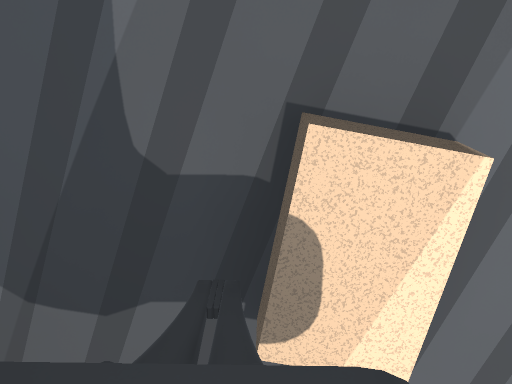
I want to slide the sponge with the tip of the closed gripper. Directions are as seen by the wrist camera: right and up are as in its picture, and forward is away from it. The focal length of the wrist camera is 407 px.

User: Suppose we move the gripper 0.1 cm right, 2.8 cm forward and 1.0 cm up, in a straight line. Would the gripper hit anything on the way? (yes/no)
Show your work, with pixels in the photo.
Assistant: Path of the gripper's tip: [219, 284] to [226, 250]
Height above the table: 2.4 cm to -0.6 cm
After 2.4 cm, a finger hits the table at [229, 260].
Answer: yes
